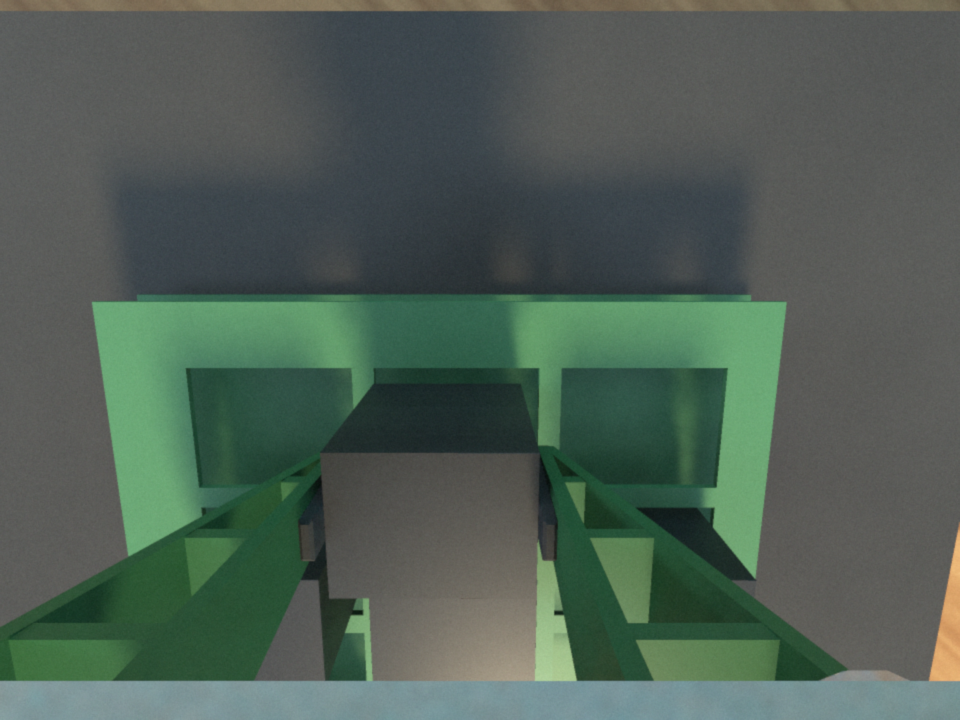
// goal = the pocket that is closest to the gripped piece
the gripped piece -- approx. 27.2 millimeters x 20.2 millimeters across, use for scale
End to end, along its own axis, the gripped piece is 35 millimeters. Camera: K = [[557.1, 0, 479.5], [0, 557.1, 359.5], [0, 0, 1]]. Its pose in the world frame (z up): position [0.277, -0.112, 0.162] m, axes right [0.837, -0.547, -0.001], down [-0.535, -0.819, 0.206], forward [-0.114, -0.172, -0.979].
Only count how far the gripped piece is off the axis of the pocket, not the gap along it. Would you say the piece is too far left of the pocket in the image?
Yes
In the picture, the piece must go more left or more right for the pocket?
More right
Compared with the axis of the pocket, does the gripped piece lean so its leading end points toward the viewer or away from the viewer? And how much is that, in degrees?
0 deg
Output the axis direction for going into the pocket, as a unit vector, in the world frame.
[0.00, 0.00, -1.00]
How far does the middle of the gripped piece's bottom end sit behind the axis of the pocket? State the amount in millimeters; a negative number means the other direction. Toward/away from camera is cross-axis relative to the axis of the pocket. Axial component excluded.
1
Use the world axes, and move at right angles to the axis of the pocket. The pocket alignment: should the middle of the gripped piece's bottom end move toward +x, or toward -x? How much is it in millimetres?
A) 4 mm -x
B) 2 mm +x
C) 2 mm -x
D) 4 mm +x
B
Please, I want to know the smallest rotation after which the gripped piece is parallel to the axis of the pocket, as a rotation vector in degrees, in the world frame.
[0, 0, 0]
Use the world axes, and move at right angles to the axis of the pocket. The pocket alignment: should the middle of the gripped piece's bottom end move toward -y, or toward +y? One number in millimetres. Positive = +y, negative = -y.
0
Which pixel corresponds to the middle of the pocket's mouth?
x=457, y=429
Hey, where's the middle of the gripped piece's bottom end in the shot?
x=447, y=435
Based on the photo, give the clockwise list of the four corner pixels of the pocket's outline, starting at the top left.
x=373, y=368, x=539, y=368, x=536, y=488, x=378, y=488
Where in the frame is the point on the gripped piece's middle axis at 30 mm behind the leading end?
x=434, y=510
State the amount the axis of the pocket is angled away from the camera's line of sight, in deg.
19 deg
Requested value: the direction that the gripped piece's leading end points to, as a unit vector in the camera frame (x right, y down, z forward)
[0.00, -0.21, 0.98]
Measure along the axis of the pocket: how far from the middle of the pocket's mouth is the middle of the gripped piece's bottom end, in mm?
2 mm
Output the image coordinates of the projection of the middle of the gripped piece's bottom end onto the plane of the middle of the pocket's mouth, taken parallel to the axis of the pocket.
x=448, y=432
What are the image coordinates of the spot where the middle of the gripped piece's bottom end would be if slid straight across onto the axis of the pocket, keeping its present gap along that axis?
x=456, y=432
